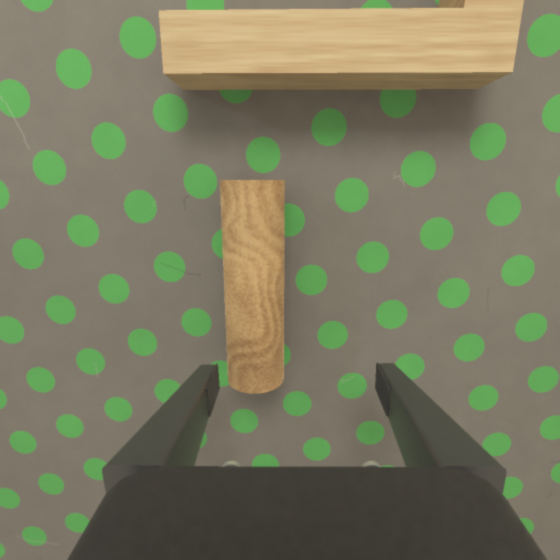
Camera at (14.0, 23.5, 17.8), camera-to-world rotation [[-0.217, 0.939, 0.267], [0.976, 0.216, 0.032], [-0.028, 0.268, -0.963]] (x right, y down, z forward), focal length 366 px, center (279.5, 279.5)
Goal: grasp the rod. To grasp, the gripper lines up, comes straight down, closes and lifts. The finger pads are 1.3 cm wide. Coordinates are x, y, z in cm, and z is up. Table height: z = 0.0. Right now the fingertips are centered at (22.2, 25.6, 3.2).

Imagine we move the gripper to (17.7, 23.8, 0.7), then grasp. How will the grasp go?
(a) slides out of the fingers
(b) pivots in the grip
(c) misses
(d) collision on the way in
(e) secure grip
e

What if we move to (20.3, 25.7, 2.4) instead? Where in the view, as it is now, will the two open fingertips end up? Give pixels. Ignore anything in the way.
(230, 330) and (385, 329)
